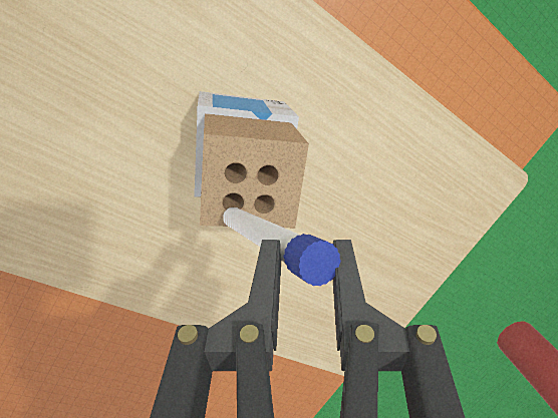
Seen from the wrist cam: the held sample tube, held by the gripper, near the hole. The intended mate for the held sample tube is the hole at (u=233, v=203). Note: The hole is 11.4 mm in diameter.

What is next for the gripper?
Tilt the held sample tube's tail end 13° to the left and 17° further from the camera, pivoting on its tip. Shift the held sample tube 1.3 mm to the right and 6.3 mm nearer to the camera. Then push it straight in.
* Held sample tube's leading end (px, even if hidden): (232, 216)
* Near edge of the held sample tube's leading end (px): (230, 208)
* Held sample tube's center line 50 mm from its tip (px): (262, 232)
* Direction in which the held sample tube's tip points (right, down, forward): [-0.42, -0.11, 0.90]
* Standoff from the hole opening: 3.4 mm
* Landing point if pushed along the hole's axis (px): (232, 214)
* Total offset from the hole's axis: 6.5 mm
